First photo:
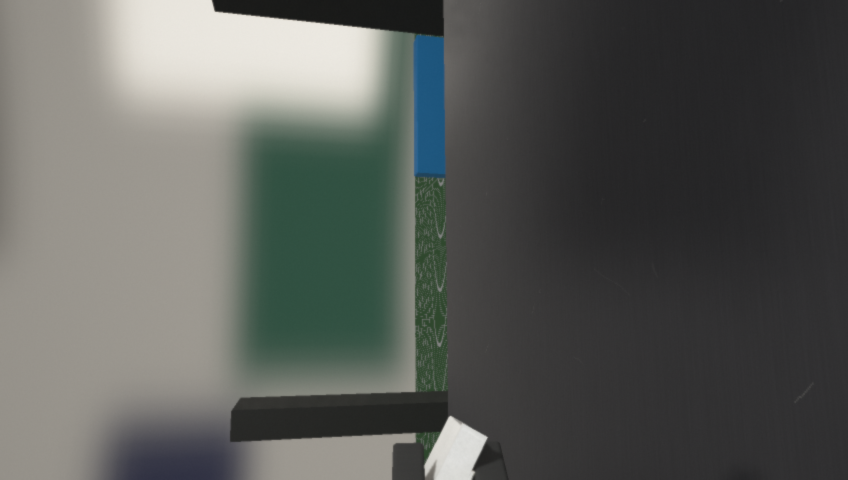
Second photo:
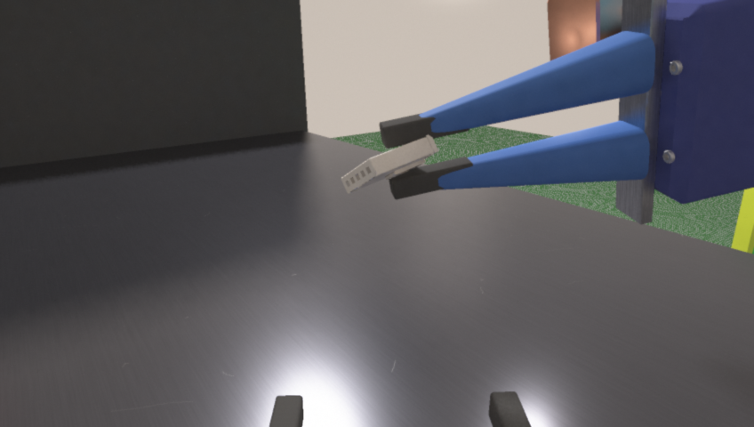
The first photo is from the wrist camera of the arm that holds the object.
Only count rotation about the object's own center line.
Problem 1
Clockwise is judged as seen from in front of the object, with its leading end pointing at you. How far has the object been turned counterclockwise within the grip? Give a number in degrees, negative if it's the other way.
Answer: +29
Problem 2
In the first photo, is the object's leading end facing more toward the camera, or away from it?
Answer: Away
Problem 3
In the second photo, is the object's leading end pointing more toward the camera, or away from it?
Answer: Toward
